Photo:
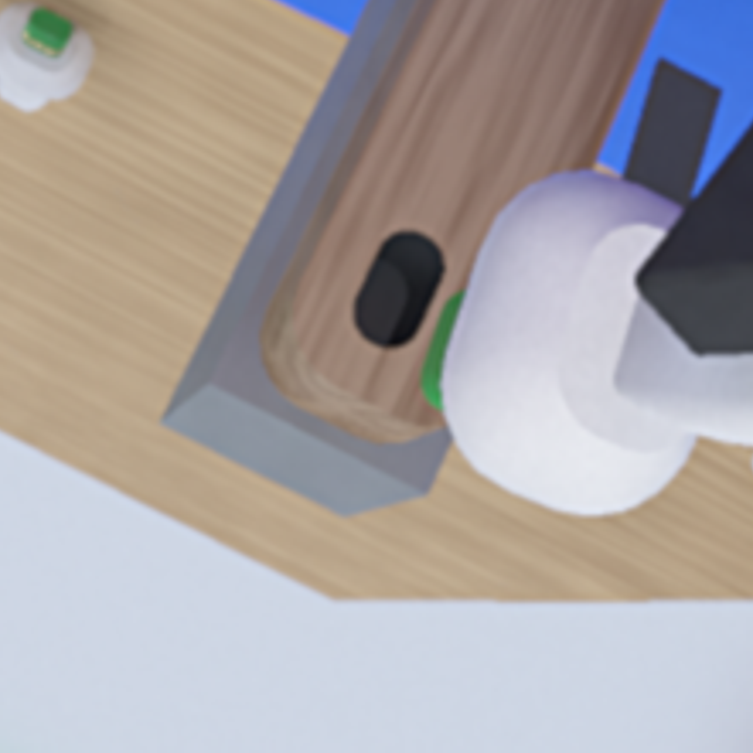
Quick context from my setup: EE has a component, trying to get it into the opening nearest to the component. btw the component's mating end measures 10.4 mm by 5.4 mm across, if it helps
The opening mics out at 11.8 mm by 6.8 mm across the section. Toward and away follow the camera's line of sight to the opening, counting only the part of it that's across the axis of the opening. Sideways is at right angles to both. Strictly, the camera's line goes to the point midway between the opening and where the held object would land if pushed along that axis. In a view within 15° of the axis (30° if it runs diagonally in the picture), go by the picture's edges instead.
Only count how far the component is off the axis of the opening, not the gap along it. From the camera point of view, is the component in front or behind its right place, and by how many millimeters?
In front, 4.5 mm
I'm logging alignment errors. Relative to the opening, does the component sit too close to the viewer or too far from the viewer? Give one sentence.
It sits too close to the viewer.
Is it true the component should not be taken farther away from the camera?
No
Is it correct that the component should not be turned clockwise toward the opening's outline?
No
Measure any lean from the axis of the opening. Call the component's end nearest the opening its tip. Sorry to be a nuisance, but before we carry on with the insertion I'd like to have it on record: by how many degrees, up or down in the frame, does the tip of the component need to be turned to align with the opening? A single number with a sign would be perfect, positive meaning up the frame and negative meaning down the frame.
-10°
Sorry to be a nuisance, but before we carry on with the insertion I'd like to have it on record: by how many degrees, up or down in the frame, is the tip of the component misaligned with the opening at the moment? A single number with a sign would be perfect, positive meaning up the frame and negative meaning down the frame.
+10°
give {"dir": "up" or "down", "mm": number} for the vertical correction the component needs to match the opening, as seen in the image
{"dir": "up", "mm": 7.3}
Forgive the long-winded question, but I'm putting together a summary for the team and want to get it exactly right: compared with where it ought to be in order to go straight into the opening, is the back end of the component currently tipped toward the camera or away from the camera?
Away
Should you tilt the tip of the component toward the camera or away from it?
away
